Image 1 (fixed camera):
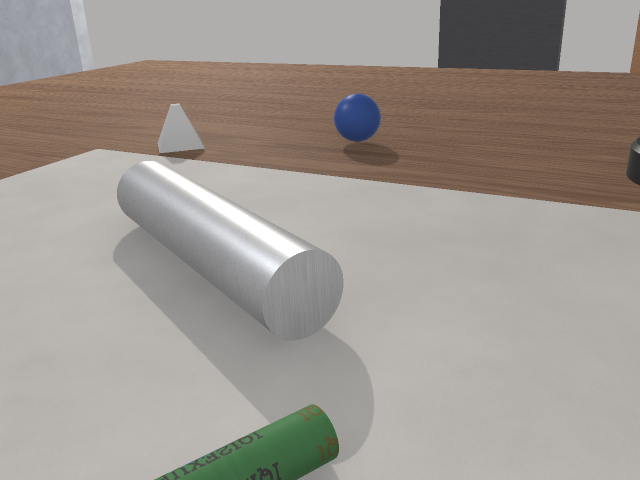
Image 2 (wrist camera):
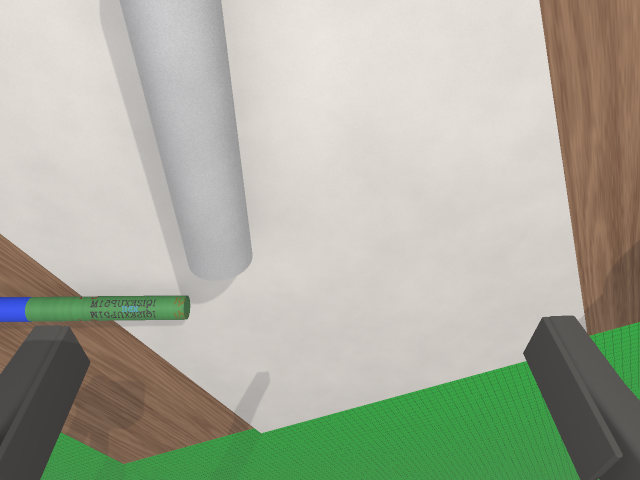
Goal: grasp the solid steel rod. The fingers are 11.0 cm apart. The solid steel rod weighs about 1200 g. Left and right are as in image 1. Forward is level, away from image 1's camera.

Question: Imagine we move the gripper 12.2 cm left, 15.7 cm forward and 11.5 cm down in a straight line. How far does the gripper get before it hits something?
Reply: All the way
